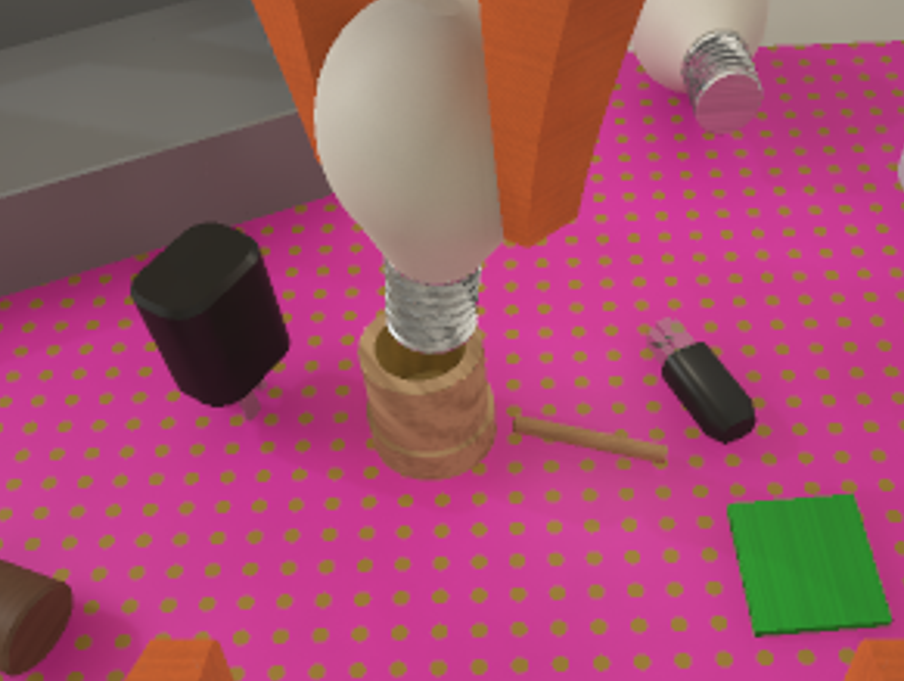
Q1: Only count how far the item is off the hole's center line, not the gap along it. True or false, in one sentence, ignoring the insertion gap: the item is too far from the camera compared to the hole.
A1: False, it is not too far from the camera.
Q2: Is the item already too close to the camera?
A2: Yes
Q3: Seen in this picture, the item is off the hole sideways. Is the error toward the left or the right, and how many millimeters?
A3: Toward the right, 4.0 mm
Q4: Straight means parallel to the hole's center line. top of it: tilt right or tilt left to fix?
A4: left
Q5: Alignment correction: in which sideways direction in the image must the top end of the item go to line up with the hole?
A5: Left
